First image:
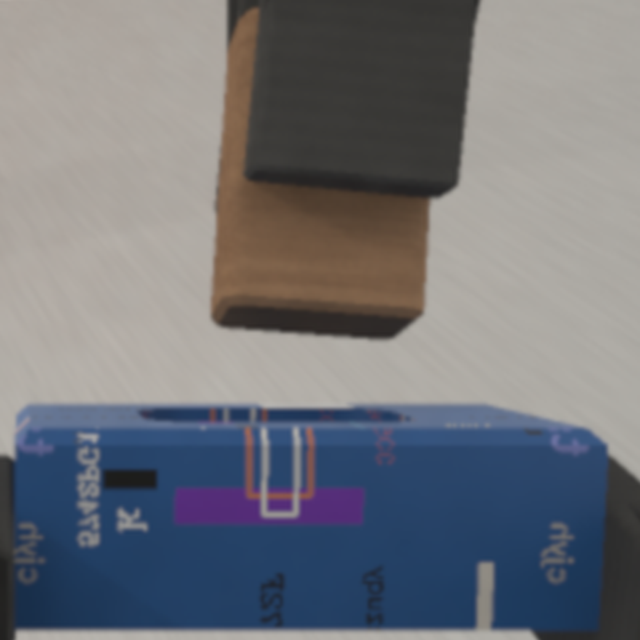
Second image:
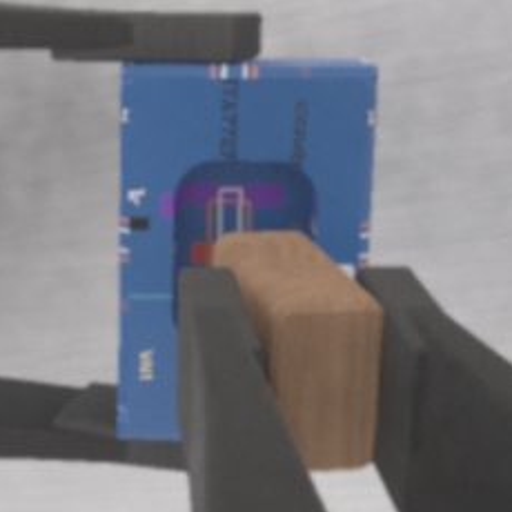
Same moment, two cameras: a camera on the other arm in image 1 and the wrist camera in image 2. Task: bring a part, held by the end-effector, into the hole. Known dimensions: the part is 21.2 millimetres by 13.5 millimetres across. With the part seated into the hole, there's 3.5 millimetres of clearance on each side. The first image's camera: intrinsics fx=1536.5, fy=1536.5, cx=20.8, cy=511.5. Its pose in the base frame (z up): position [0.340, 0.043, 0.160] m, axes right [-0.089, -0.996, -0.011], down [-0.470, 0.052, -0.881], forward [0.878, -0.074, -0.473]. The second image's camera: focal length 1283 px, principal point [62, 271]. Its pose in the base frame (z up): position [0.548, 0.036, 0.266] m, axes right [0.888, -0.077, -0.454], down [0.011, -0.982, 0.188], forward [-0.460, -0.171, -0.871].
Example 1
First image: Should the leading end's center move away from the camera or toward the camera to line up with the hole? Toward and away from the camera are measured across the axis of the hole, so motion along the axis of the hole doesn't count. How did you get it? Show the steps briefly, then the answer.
The first image: leading end at [313, 323], hole at [271, 414]
The second image: leading end at [257, 304], hole at [243, 257]
Let g be the gap along the axis, d the offset away from the first image's camera, and s the offset to the right in the first image
s ≈ 4.1 mm
In the first image it looks 9.8 mm out along the axis: 1.0 g + 0.08 d = 9.8
In the second image it looks 1.4 mm across the axis (right is positive): 0.96 d - 0.28 s = 1.4
Solving: g = 9.6 mm, d = 2.7 mm
=> toward

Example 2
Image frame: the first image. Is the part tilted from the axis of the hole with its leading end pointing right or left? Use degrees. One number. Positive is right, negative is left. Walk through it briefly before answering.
Leading end at [313, 323]
10 mm back along its center line: [319, 231]
If it were straight, that would be at [316, 228]
The difference has a component of 3.3 px right
At about 9.55 px/mm, that's 3.3 / 9.55 = 0.3 mm
Its rear end leans asin(0.3 / 10) = 2° that way, so its leading end points left
=> -2

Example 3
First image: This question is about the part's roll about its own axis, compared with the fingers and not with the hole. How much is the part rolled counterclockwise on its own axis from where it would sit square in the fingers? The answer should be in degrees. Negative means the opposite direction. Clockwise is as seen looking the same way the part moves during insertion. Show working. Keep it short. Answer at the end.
Across its leading end, its midline runs from [222, 316] to [404, 330]
Square in the fingers, that would run from [222, 316] to [404, 330]
So it's rolled about 0°
=> 0

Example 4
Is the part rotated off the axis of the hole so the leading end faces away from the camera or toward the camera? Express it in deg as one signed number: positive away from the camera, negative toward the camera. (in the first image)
-14

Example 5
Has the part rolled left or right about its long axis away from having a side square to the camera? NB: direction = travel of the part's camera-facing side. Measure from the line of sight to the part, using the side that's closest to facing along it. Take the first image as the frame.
right
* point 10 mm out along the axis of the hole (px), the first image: [274, 320]
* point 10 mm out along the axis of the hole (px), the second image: [244, 272]
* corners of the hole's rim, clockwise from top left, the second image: [174, 159], [319, 161], [311, 352], [171, 348]
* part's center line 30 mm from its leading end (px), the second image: [323, 385]
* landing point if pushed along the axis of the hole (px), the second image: [255, 287]
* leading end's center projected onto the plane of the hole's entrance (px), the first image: [311, 413]
